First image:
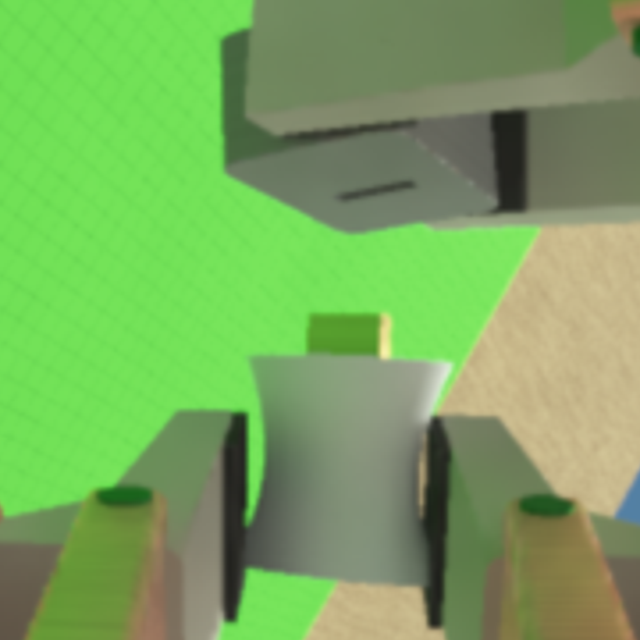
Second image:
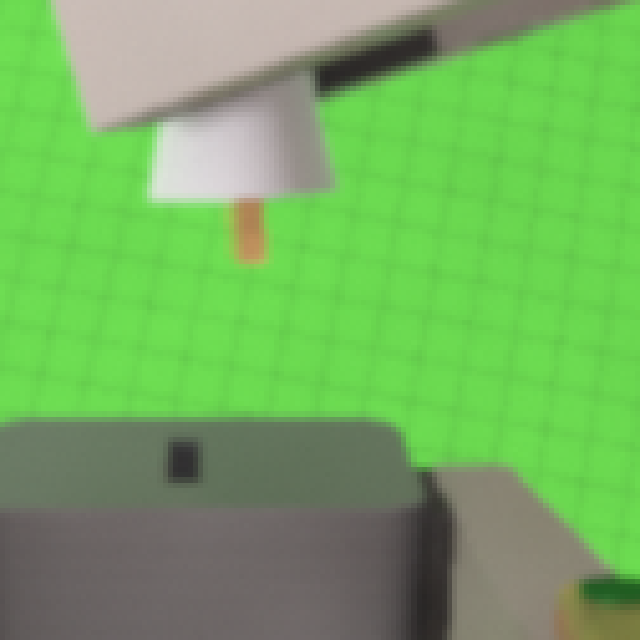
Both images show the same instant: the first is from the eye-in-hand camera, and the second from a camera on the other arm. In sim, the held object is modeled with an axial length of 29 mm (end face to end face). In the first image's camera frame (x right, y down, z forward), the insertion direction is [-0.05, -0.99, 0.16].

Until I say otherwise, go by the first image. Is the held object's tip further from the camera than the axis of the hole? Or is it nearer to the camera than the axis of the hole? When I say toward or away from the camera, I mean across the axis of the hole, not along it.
Nearer

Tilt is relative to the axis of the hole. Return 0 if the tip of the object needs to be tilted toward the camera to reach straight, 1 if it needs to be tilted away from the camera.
1

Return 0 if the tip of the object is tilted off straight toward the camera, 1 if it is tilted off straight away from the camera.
0

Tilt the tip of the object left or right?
Left

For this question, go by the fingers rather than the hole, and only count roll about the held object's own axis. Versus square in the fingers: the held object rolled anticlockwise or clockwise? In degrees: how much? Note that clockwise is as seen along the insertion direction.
Anticlockwise, 30.0°

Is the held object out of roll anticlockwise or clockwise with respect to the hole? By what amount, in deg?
Anticlockwise, 3.6°
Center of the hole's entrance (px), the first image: [374, 191]
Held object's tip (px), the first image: [348, 314]
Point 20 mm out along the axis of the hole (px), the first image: [384, 355]
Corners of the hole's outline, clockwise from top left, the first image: [330, 195], [409, 180], [419, 186], [340, 201]
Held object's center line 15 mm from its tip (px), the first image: [340, 446]
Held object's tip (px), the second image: [247, 260]
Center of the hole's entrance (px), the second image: [183, 460]
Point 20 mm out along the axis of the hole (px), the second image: [182, 211]
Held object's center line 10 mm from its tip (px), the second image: [240, 132]
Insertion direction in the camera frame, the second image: [0.01, 0.94, 0.33]
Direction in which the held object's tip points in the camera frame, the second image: [0.06, 0.98, 0.19]
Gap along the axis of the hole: 15.7 mm
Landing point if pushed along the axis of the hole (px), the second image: [246, 452]
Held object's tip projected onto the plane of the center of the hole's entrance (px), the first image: [341, 182]

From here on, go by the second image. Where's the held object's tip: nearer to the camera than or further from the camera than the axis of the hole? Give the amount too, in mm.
Further, 2.0 mm

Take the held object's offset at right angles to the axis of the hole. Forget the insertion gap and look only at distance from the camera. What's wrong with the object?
Too far from the camera.
